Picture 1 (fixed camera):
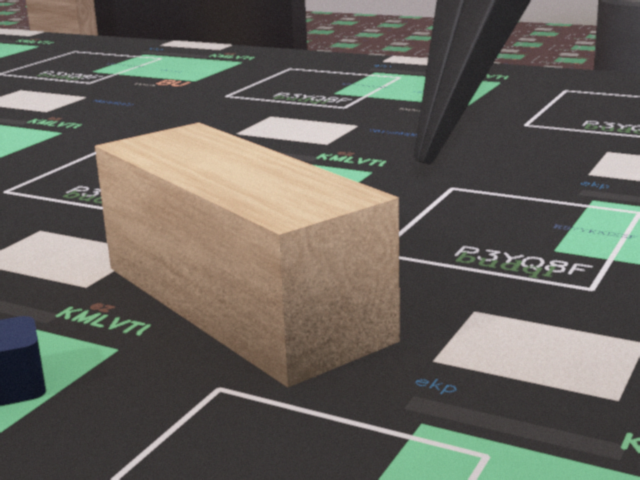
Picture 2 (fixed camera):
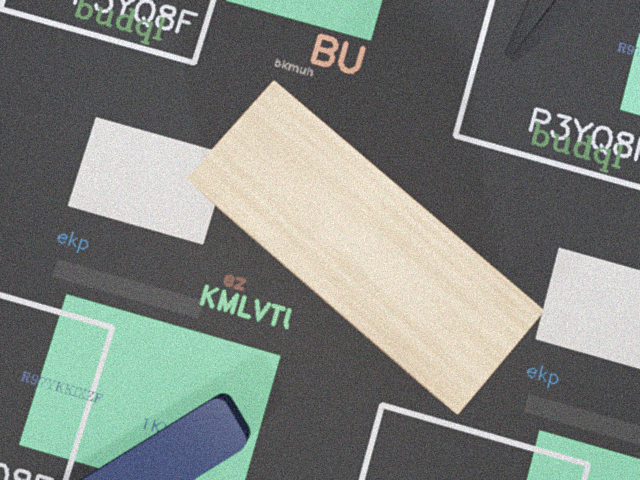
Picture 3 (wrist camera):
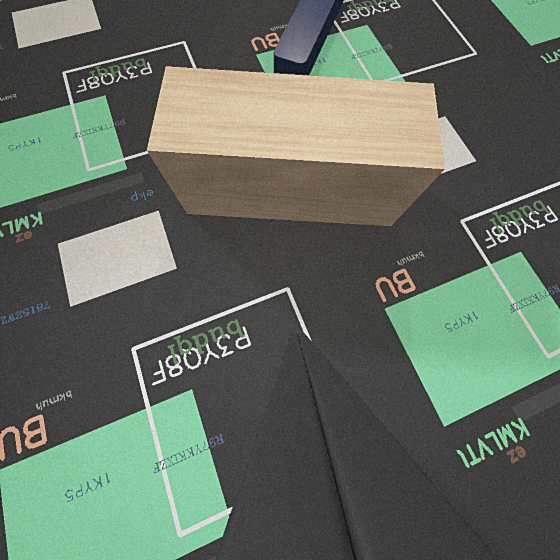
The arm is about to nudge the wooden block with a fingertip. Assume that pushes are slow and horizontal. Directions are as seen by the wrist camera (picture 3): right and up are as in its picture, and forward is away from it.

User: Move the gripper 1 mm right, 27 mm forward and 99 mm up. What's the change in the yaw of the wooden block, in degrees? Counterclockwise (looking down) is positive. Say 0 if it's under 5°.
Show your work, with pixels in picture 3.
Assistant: The push goes from [296, 338] to [295, 142].
In picture 3, it goes mostly up.
The center of mass is at [294, 157]. Projected to the push's height, it's at [295, 148].
The push's line passes through the center of mass.
Pushing up, through the center of mass, slides it with almost no turn.
Answer: 0
